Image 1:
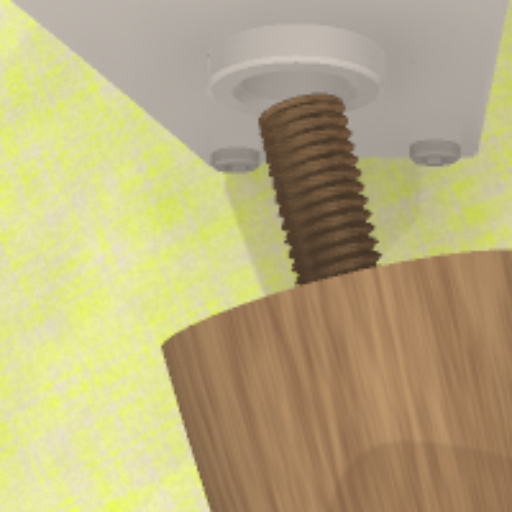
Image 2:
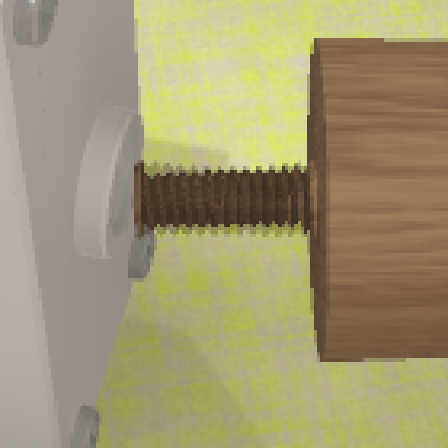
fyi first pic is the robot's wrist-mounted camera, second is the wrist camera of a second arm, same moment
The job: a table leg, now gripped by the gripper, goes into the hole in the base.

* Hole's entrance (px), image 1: (295, 92)
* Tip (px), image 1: (300, 110)
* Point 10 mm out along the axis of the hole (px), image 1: (292, 202)
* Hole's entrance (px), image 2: (125, 185)
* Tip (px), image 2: (136, 199)
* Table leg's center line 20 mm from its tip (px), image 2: (336, 198)
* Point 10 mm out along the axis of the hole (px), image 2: (223, 204)
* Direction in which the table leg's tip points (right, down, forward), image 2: [-1.00, 0.01, 0.10]
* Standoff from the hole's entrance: 1.0 mm
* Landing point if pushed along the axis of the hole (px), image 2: (126, 198)
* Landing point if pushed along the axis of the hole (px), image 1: (300, 100)
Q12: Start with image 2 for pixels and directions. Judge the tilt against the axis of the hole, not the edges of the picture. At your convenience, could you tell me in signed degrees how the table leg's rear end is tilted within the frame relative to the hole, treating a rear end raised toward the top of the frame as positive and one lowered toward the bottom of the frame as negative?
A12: +11°
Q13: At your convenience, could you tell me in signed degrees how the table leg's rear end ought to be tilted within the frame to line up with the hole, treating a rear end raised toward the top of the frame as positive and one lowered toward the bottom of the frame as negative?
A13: -11°
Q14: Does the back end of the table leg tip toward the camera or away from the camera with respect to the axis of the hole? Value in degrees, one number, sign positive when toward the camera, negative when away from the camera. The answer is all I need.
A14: -7
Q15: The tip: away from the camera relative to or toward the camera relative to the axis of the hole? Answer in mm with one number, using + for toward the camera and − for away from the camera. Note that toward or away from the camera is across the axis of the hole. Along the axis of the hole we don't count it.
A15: -1.9
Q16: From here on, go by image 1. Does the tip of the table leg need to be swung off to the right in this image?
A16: Yes.
